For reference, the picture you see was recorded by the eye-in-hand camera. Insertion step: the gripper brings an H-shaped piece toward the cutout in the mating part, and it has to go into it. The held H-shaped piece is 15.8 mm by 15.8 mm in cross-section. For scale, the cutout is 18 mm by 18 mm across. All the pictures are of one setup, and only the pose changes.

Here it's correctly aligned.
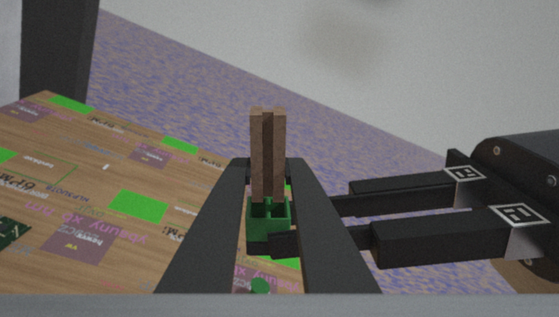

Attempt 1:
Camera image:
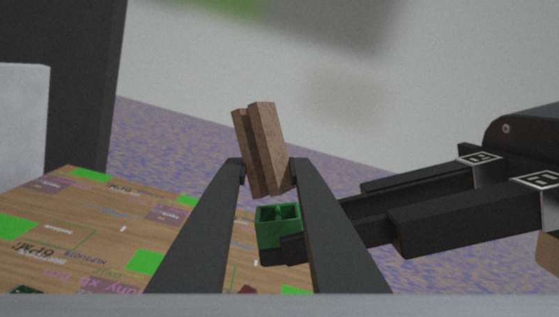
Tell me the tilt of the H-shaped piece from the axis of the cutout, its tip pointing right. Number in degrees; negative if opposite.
7
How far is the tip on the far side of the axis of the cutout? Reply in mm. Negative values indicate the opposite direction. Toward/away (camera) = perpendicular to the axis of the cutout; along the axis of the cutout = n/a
-2.0
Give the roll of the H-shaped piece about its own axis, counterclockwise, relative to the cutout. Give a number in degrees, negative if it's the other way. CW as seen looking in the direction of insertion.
-30
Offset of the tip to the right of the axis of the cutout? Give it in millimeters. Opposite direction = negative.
-0.1
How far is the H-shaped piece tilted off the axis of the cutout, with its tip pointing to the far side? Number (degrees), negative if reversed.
-12
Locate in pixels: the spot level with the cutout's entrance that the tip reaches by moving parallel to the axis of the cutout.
(277,213)
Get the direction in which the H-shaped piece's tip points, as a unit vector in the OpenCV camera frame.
[0.25, 0.97, 0.02]

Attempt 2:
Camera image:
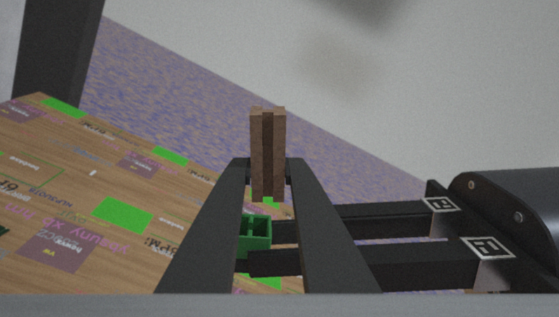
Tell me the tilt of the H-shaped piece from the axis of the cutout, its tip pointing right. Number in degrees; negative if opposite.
4
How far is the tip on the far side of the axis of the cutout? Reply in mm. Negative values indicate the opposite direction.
0.3
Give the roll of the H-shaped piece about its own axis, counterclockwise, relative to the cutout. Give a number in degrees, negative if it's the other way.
0
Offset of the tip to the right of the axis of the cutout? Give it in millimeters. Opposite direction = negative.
7.9
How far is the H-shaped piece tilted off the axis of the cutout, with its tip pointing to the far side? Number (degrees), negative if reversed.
3
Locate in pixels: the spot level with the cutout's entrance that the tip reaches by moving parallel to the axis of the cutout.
(265,225)
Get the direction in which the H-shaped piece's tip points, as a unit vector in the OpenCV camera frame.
[0.00, 0.91, 0.42]

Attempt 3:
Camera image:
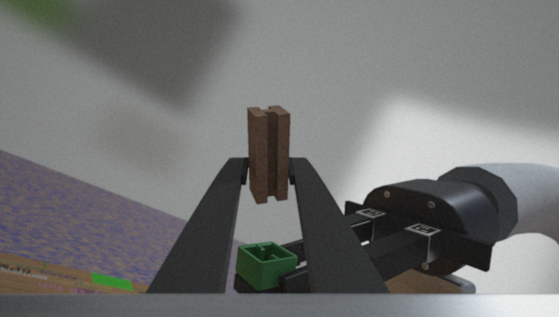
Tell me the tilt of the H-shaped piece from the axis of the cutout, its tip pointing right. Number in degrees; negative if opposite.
6
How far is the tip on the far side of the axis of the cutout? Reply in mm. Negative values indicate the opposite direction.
3.7
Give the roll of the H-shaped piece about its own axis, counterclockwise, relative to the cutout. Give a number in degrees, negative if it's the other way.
-18
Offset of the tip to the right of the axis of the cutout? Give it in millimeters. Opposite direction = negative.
-3.2
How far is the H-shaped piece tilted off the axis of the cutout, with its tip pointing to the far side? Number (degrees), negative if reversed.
21
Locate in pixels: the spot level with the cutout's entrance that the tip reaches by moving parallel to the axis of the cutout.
(261,247)
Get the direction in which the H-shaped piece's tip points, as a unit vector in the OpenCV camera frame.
[0.00, 0.91, 0.42]

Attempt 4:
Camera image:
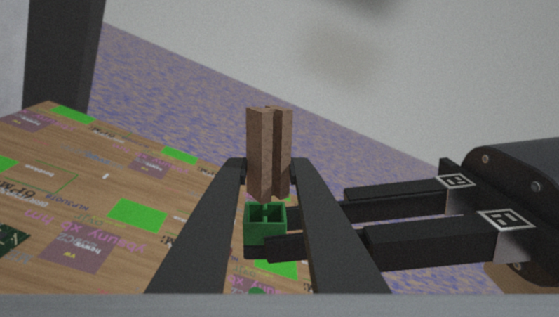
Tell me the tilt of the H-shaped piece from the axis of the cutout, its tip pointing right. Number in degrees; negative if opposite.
0
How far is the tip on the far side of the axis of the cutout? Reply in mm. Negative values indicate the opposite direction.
-5.0
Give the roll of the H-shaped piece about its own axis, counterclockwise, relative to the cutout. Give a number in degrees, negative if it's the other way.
29
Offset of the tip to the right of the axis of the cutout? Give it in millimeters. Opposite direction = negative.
1.4
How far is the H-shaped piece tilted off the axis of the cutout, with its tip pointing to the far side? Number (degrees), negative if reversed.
-3
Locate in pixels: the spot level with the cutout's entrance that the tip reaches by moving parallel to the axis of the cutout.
(267,217)
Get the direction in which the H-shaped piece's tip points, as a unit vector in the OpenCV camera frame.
[-0.01, 0.94, 0.34]

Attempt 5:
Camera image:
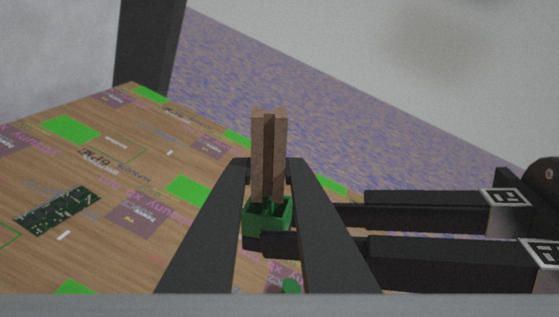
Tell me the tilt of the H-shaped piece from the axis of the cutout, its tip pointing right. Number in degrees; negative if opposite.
-1
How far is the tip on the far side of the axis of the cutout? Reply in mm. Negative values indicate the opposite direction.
1.7
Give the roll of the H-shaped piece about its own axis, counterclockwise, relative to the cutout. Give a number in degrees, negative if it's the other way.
14
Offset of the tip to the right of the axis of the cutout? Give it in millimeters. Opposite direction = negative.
-0.2
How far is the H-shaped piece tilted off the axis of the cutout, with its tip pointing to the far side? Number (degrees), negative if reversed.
3
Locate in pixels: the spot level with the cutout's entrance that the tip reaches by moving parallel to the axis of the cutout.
(267,202)
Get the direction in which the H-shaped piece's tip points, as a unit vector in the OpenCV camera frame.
[-0.02, 0.89, 0.46]

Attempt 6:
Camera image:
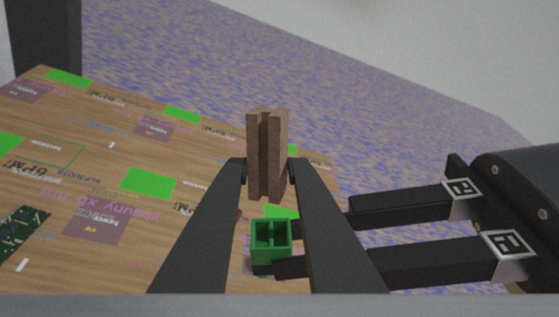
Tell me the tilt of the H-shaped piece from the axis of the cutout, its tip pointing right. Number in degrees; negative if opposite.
-3
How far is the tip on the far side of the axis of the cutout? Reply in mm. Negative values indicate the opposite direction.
2.3
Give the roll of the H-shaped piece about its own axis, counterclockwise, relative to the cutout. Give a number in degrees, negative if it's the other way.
-17
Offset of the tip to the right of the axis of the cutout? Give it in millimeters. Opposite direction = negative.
-0.2
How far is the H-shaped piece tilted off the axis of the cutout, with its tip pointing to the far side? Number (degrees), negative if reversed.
-10
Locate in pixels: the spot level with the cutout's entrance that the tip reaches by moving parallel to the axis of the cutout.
(270,229)
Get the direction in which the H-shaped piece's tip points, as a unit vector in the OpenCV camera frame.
[0.00, 0.91, 0.42]

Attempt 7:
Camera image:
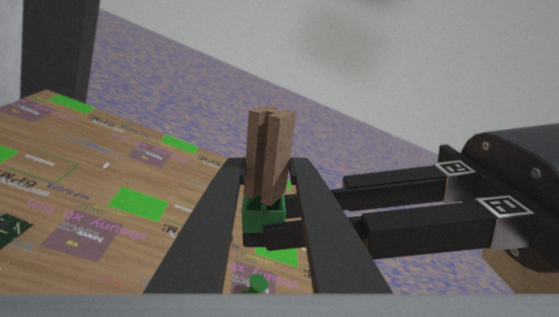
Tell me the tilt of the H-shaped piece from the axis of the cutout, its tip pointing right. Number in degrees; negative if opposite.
-5
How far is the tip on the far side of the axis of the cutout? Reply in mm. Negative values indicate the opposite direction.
-6.0
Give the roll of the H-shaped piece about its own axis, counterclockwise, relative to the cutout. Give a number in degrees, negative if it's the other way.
-31
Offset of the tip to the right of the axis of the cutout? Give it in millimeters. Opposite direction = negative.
0.6
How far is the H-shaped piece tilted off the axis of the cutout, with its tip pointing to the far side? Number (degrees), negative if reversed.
0
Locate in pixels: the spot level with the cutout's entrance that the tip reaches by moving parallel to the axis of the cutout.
(265,206)
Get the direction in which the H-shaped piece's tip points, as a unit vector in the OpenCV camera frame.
[-0.09, 0.90, 0.42]
